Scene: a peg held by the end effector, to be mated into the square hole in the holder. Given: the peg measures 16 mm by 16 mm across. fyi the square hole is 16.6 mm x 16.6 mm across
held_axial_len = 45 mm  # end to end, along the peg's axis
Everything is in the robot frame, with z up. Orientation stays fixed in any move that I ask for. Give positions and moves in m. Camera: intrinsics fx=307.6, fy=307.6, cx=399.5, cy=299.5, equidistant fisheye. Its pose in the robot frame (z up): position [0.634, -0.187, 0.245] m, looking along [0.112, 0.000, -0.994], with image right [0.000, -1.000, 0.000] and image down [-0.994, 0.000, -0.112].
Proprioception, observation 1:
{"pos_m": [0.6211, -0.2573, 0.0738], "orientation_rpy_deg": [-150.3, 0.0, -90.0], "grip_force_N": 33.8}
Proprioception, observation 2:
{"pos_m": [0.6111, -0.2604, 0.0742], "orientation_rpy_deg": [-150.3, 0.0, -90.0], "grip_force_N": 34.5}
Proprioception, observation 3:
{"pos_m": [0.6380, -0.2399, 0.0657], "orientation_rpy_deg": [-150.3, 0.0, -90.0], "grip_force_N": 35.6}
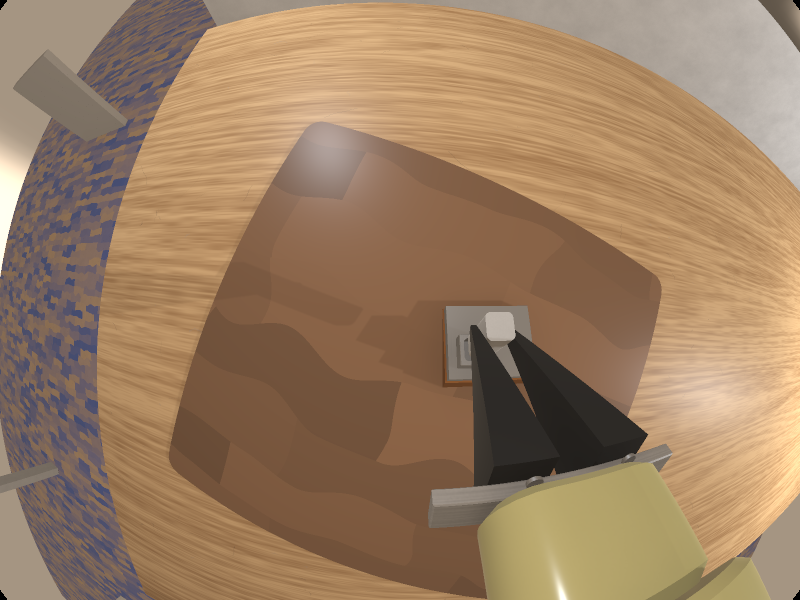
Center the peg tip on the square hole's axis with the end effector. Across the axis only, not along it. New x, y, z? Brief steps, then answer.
Now at [0.6380, -0.2399, 0.0657]
Move by [0.0000, 0.0003, 0.0000]
x: 0.6380 + 0.0000 = 0.6380
y: -0.2399 + 0.0003 = -0.2396
z: 0.0657 + 0.0000 = 0.0657
Final answer: [0.6380, -0.2396, 0.0657]
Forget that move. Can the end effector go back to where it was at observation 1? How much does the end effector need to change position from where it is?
[-0.0169, -0.0174, 0.0081]
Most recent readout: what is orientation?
[-150.3, 0.0, -90.0]
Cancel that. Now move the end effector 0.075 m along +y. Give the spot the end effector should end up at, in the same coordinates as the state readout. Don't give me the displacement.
[0.6380, -0.1649, 0.0657]
